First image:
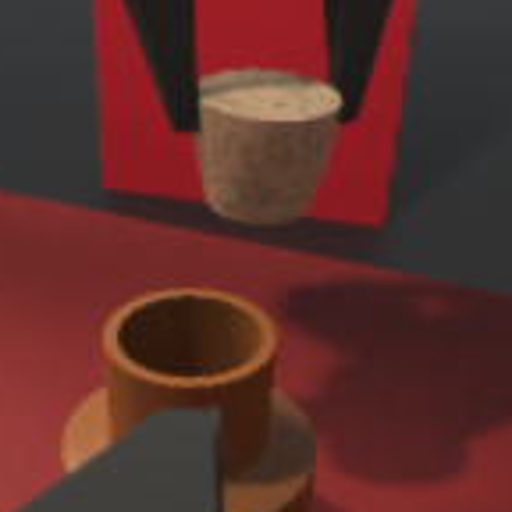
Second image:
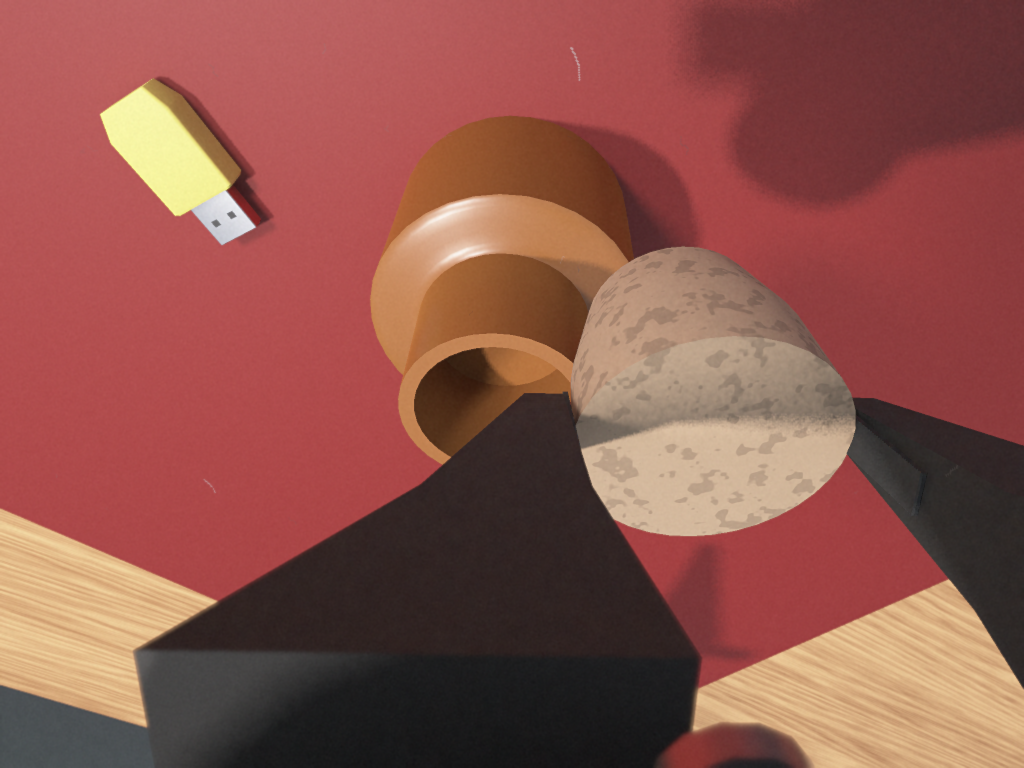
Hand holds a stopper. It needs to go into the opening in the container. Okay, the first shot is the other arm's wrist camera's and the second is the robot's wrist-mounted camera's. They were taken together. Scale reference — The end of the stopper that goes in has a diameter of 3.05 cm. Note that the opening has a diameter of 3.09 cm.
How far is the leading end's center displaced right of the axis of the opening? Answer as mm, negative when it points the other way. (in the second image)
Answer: 29

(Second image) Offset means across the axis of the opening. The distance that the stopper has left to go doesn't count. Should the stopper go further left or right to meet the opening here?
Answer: left

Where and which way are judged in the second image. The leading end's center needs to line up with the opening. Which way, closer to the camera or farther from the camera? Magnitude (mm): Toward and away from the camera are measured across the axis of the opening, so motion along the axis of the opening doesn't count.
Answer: farther, 29 mm

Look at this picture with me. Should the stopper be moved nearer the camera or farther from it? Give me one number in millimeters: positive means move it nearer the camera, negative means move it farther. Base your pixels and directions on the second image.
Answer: -29 mm

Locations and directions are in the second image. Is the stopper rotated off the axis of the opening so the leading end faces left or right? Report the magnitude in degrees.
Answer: left, 3°
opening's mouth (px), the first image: [190, 334]
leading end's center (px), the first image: [257, 200]
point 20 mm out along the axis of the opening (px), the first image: [190, 251]
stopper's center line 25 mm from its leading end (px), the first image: [267, 96]
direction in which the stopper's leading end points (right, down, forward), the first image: [-0.05, 0.81, 0.59]
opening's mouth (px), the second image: [496, 412]
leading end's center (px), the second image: [671, 321]
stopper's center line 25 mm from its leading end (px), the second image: [708, 445]
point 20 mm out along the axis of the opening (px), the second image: [489, 495]
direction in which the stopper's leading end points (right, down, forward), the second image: [0.01, -0.64, 0.77]
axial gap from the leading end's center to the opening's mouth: 13 mm
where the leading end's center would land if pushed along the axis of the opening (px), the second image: [661, 274]
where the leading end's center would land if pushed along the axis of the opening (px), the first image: [255, 248]

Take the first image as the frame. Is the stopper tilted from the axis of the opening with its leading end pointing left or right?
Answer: left

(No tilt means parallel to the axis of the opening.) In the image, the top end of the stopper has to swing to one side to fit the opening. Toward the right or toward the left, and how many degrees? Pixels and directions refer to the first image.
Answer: Toward the left, 2°
